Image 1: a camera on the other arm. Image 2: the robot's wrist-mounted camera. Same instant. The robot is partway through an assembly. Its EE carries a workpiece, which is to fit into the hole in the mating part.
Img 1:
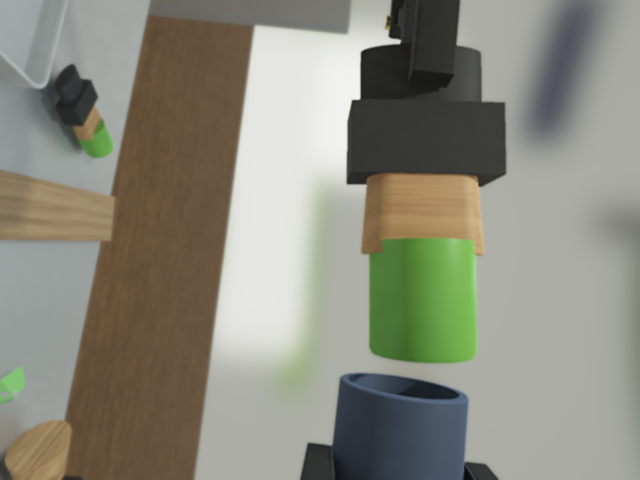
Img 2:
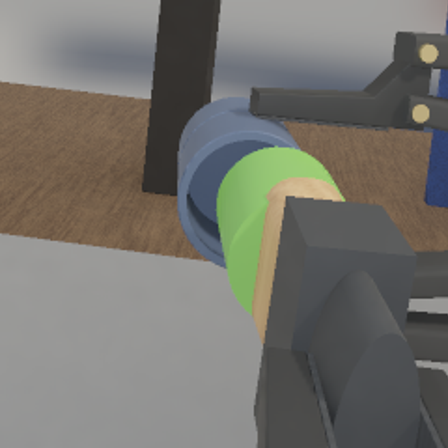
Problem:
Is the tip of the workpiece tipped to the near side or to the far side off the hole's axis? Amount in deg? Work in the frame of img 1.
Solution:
far side, 4 degrees

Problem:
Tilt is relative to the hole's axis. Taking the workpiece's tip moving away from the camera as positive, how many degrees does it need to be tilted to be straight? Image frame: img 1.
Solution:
-4°

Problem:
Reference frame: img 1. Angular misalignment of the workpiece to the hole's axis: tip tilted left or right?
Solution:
right

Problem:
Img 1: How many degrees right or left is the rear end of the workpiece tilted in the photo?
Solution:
5° left.

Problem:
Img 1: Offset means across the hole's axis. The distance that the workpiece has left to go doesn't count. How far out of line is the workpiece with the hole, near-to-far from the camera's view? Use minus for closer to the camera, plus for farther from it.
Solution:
-4 mm

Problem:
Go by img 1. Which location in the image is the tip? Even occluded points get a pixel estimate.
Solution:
[421, 353]

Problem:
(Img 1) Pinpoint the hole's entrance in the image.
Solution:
[402, 385]

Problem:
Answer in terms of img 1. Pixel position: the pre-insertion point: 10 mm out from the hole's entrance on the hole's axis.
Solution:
[406, 345]

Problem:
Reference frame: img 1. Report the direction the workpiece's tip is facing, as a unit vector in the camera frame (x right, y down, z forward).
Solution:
[-0.02, 1.00, -0.08]

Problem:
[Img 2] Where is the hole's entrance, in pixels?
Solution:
[248, 201]

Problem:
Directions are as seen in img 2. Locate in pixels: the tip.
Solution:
[275, 203]

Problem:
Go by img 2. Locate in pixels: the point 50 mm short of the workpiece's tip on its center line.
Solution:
[324, 331]

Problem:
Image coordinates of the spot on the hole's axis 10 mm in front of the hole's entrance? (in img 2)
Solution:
[252, 215]

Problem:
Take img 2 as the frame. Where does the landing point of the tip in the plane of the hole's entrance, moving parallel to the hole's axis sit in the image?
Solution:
[271, 191]

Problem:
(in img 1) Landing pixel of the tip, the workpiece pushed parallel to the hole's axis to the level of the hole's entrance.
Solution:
[418, 390]
